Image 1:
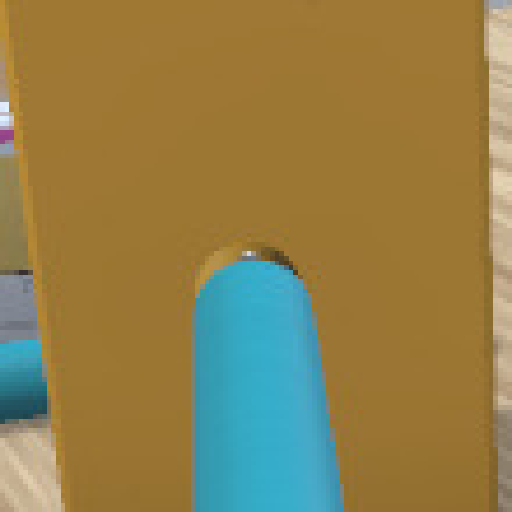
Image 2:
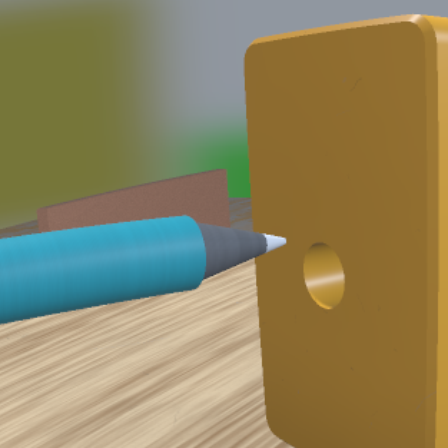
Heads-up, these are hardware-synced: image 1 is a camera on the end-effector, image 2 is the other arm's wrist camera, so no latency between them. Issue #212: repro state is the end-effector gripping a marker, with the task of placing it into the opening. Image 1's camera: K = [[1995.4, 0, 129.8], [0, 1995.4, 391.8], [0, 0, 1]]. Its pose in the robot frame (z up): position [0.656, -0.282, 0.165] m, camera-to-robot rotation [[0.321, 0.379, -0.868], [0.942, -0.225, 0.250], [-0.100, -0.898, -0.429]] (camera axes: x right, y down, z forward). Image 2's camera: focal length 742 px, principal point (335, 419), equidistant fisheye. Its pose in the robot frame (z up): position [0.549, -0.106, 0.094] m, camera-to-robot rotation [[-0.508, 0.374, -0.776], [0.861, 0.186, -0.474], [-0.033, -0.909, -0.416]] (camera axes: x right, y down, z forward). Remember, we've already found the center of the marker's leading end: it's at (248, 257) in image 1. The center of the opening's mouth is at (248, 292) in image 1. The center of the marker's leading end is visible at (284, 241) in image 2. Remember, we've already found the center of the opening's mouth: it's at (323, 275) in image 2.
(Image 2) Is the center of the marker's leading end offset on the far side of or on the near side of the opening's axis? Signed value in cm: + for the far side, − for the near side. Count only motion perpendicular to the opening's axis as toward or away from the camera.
-0.31

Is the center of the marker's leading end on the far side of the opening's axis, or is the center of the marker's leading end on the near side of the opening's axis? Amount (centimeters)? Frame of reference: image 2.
Near side, 0.31 cm

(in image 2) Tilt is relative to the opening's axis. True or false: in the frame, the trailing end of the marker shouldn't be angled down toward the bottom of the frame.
False

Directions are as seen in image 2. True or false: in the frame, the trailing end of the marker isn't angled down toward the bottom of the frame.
True

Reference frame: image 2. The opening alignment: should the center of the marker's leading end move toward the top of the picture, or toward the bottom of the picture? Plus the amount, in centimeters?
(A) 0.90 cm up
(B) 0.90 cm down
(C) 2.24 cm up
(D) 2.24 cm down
B

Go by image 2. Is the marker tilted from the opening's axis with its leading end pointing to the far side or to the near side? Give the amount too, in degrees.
Far side, 2°

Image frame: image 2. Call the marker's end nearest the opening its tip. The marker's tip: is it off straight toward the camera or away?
Away, by 2°.
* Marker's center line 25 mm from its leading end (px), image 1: (253, 321)
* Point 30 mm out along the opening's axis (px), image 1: (249, 384)
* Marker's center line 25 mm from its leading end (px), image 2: (178, 254)
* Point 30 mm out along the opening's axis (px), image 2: (204, 302)
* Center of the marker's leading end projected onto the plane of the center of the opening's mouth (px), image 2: (323, 234)
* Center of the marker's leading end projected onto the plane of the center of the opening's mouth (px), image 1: (247, 229)
